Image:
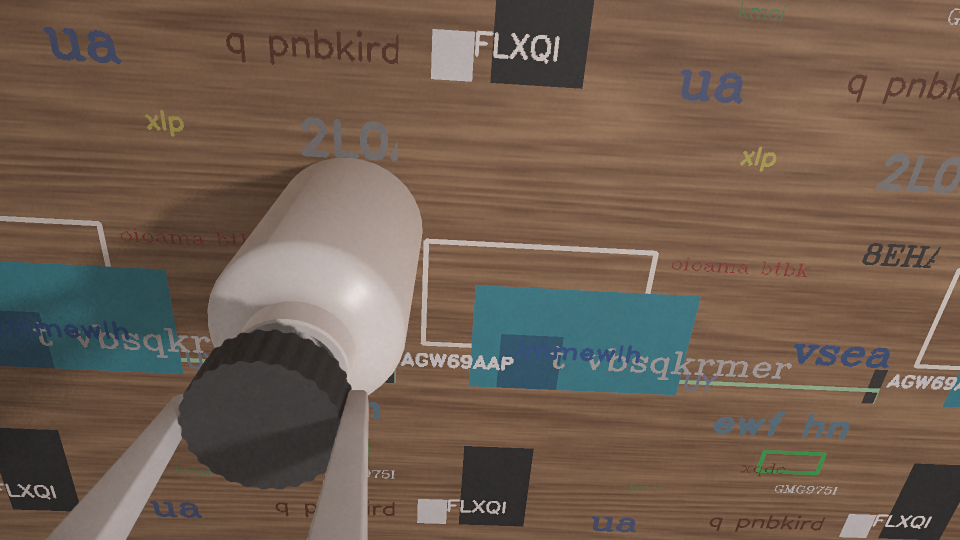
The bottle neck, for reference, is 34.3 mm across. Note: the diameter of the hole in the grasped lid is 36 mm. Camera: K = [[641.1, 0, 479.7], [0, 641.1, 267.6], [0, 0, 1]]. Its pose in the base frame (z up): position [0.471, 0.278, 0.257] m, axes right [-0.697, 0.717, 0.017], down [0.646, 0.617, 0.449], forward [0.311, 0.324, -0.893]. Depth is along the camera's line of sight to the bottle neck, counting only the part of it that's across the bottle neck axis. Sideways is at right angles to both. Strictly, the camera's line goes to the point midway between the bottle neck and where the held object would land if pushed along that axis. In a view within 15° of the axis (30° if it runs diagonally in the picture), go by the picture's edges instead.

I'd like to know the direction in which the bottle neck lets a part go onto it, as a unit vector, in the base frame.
[0.00, 0.00, -1.00]

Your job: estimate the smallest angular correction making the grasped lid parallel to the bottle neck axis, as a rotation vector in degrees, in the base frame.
[0, 1, 0]

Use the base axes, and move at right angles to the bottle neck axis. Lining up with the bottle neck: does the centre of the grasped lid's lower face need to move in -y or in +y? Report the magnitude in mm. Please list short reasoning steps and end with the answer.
Move right ≈ 1.0 mm, along [-0.32, 0.95, 0.00]
Move away from the camera ≈ -0.1 mm, along [0.95, 0.32, 0.00]
y: 1.0 × 0.95 + -0.1 × 0.32 = 0.9 mm
=> +y, 0.9 mm

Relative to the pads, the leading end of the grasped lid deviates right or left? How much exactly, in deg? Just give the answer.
0 deg
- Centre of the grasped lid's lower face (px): [276, 393]
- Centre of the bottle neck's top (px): [290, 371]
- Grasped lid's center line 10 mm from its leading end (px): [266, 417]
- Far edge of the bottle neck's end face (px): [272, 412]
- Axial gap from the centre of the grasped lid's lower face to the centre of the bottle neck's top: 10.8 mm
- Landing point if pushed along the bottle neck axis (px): [286, 370]
